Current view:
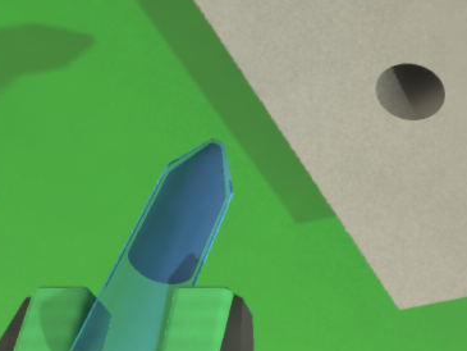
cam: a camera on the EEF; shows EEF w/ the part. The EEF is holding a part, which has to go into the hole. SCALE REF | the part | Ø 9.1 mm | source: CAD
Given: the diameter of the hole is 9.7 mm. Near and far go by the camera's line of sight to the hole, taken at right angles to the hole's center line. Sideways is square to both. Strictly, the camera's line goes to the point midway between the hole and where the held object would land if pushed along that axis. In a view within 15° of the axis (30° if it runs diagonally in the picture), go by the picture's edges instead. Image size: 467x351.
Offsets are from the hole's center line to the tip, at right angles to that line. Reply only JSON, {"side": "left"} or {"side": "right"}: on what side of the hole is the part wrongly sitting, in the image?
{"side": "left"}

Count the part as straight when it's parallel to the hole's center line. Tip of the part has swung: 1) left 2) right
2

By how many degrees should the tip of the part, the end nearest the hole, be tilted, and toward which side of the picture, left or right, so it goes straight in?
2° to the left

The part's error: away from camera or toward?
Away from the camera.
